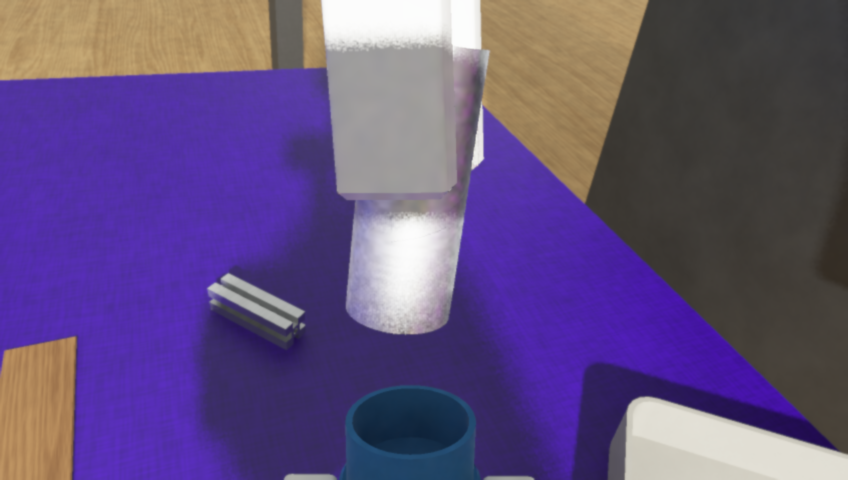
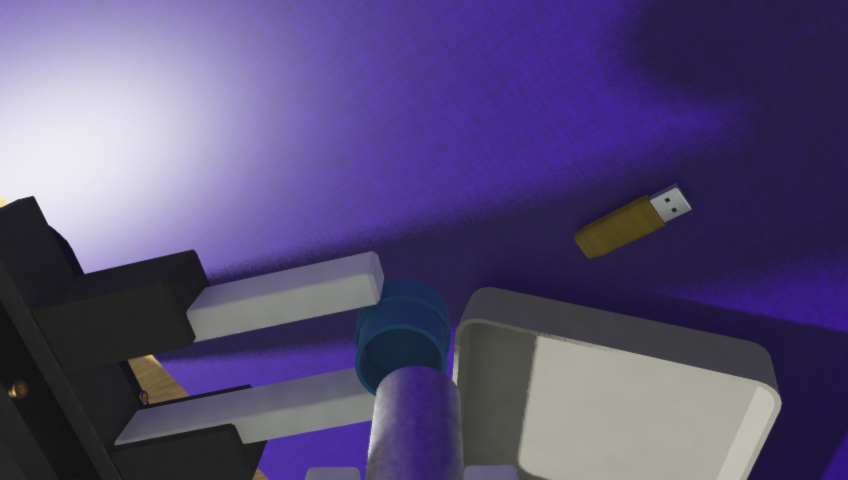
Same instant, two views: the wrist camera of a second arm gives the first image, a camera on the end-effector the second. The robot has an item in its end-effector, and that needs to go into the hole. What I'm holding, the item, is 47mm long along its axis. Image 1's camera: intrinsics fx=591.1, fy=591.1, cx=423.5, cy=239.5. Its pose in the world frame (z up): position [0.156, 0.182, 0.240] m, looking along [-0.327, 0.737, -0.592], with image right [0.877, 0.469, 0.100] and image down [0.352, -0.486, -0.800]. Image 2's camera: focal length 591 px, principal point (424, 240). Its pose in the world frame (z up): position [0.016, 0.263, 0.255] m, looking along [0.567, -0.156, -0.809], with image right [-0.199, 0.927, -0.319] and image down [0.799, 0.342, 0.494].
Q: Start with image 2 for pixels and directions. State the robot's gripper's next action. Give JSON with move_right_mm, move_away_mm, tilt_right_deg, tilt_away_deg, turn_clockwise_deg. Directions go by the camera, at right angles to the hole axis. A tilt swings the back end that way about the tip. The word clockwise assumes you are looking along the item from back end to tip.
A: {"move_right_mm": -4.4, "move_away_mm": 4.1, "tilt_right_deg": 1, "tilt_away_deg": -7, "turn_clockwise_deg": 0}
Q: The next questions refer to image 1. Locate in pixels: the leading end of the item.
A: (397, 309)
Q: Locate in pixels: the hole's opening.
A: (410, 418)
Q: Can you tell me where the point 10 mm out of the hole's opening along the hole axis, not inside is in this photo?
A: (411, 369)
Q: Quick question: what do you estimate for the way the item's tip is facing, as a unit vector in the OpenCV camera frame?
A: [-0.12, 0.94, 0.32]
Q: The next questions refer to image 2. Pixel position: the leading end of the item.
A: (418, 398)
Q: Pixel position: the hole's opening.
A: (401, 364)
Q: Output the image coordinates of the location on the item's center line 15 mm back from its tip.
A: (415, 450)
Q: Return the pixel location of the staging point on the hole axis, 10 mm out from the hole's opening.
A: (399, 388)
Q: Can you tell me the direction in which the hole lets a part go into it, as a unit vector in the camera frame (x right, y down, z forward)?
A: [0.00, -0.37, 0.93]
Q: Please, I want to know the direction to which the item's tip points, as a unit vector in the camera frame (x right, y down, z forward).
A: [0.02, -0.47, 0.88]
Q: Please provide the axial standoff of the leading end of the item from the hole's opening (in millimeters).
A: 19.5
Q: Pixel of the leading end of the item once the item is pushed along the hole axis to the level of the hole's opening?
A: (418, 351)
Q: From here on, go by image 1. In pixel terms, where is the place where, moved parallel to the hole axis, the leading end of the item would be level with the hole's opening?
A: (397, 402)
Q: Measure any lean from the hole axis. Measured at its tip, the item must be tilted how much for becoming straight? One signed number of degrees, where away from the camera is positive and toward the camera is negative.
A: -3°
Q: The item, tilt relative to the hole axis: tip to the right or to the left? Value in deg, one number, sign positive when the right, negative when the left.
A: -6
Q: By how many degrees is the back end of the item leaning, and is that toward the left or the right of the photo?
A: 6°, toward the right.
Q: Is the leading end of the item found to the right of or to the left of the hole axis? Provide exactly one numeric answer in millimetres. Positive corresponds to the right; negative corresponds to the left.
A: -2.6
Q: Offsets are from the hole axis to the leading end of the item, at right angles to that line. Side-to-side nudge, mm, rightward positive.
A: 2.6 mm
